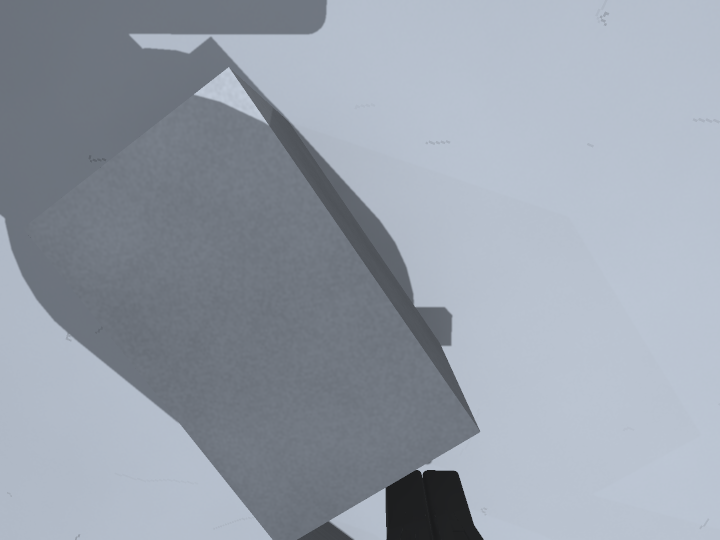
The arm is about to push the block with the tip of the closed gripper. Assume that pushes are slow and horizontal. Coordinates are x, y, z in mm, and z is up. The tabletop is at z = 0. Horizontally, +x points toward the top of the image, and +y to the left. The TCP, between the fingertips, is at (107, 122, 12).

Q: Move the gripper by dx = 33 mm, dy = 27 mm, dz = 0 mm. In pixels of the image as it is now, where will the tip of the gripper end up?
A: (315, 370)

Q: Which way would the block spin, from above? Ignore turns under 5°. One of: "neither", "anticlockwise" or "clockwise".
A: clockwise
